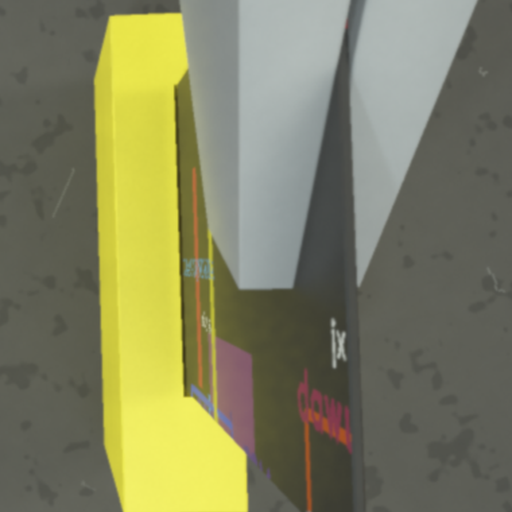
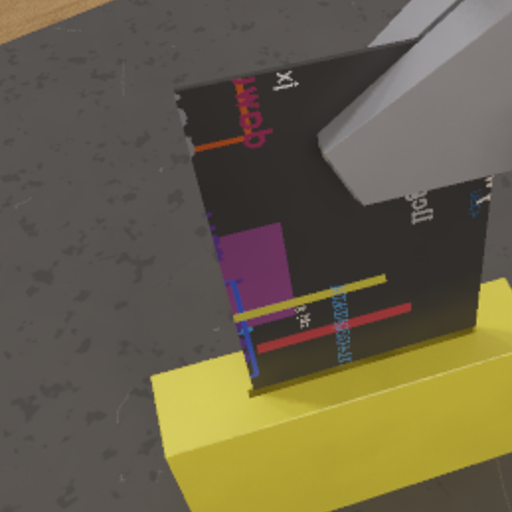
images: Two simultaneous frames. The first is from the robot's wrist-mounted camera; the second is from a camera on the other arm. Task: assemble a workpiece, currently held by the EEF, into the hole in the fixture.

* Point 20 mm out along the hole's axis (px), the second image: [362, 310]
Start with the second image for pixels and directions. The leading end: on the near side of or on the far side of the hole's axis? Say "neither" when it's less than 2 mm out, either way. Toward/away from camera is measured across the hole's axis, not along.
neither
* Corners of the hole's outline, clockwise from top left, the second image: [247, 389], [474, 324], [477, 331], [249, 398]
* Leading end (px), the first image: [184, 236]
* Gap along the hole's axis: 1.0 mm
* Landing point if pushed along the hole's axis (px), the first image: [183, 236]
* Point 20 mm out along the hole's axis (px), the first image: [205, 237]
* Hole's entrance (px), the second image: [365, 360]
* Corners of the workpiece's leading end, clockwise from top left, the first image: [177, 91], [182, 91], [191, 383], [186, 383]
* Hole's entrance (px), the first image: [185, 239]
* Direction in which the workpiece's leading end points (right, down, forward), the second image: [0.00, 0.64, 0.77]
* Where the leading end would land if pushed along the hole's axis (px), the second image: [367, 358]
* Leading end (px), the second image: [367, 356]
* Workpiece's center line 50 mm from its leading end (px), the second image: [358, 210]
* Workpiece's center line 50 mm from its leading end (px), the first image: [246, 226]
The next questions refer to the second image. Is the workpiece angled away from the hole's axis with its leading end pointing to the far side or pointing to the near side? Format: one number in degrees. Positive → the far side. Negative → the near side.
-0.6
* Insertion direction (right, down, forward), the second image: [0.00, 0.64, 0.77]
